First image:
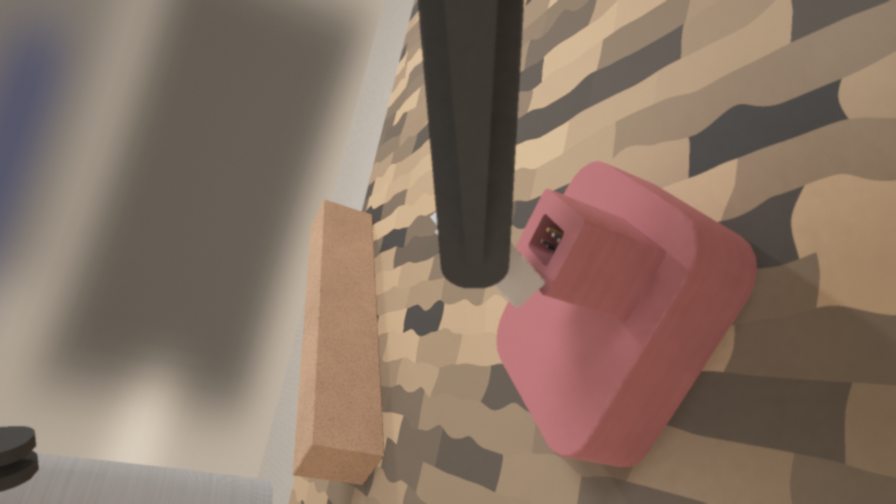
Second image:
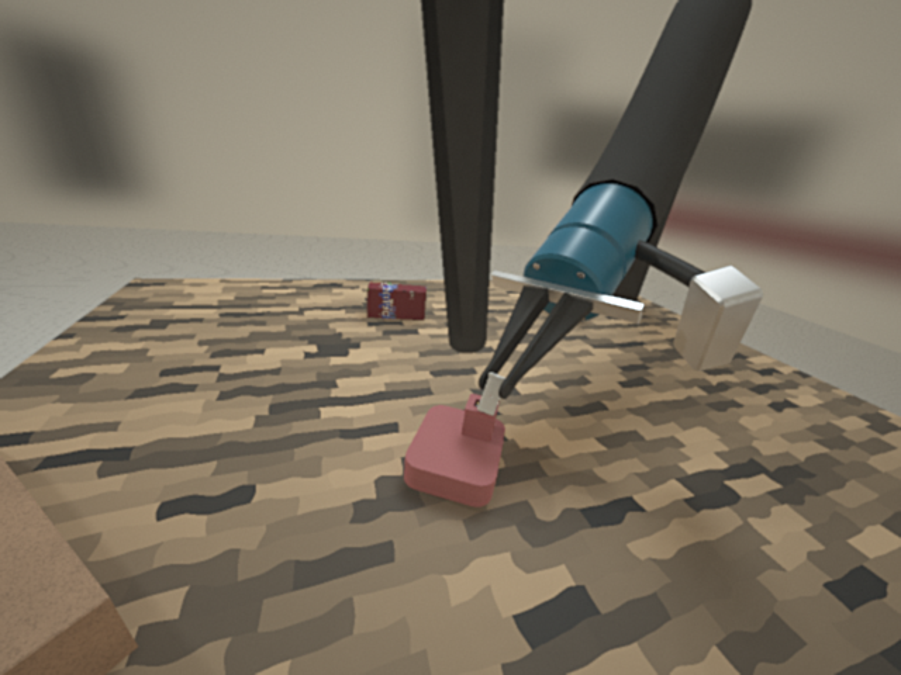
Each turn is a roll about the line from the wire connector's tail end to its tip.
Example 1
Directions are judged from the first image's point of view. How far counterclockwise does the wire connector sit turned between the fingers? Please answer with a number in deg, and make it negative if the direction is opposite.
+27
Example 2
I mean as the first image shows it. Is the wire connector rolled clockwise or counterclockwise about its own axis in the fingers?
Counterclockwise
